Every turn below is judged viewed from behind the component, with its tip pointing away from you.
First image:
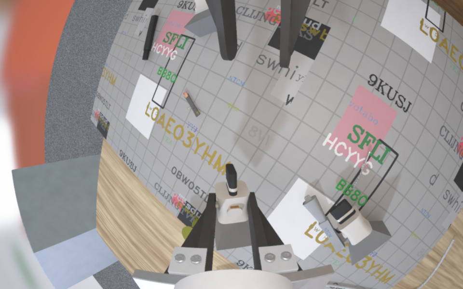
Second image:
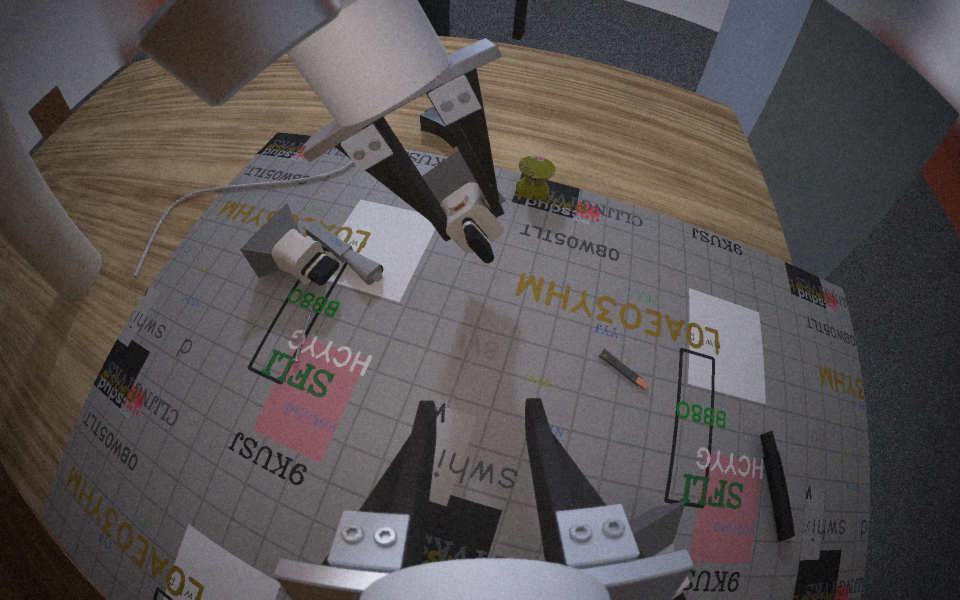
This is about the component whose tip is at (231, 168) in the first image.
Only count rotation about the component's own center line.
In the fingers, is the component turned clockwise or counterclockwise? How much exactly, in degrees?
Clockwise, 9°

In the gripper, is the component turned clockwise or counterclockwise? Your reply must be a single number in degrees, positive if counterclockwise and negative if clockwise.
-9
